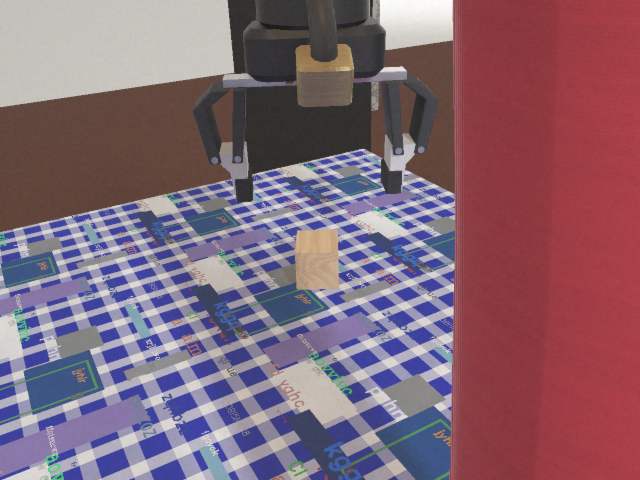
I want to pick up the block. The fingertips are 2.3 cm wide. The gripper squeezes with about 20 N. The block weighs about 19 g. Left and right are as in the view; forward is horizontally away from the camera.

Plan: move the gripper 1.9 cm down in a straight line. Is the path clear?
Yes
